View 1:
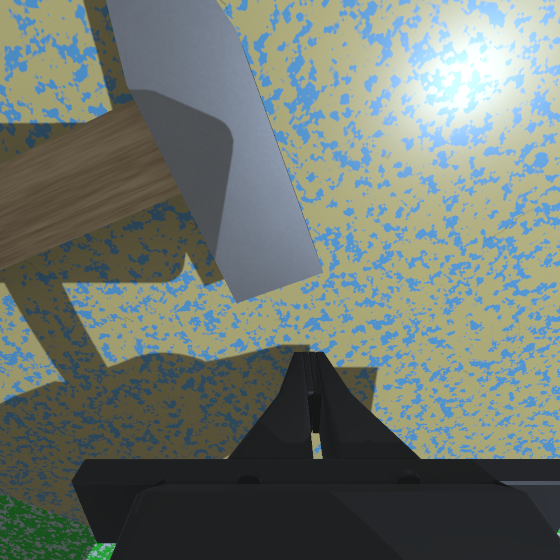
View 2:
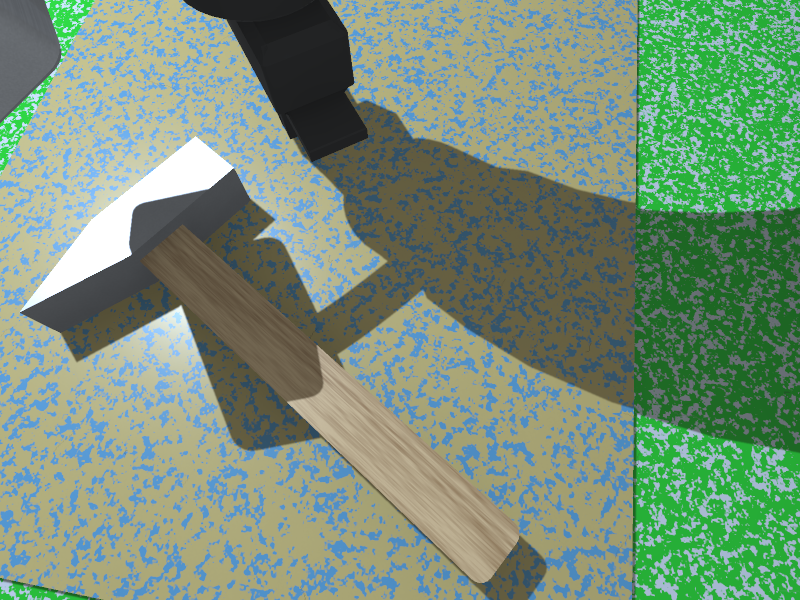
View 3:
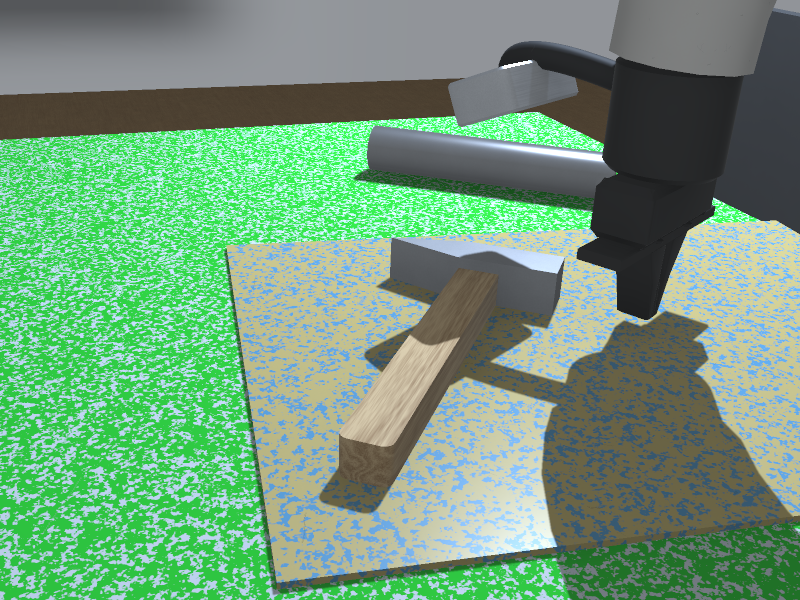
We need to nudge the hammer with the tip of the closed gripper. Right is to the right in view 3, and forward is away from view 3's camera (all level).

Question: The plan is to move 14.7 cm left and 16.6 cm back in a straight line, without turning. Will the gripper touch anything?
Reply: Yes.
